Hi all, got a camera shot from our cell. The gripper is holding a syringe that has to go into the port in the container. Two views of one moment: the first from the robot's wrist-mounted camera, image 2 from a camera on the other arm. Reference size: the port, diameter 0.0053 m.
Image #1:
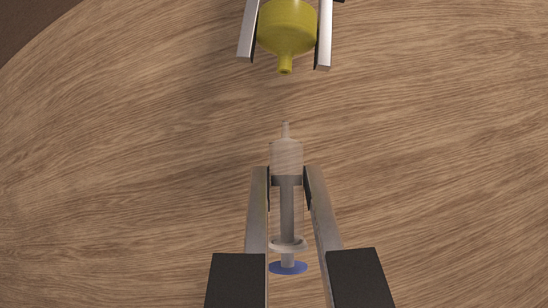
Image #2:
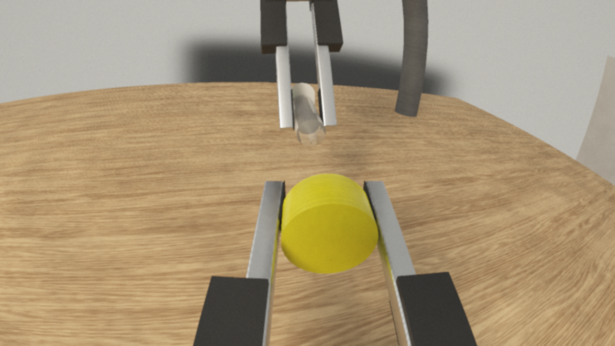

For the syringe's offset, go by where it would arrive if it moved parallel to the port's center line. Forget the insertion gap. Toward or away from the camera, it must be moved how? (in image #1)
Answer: Away from the camera
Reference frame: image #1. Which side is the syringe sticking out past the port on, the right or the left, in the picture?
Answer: right
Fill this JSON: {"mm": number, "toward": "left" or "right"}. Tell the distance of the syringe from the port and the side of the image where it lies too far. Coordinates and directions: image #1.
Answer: {"mm": 2.8, "toward": "right"}
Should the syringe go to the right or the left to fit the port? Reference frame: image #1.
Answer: It should go to the left.
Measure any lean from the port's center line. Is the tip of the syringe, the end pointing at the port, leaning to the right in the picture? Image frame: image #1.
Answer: No
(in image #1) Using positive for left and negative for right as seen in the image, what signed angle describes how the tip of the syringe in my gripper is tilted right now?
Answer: 5.1°
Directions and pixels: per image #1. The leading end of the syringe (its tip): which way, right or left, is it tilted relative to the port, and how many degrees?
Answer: Left, 5.1°
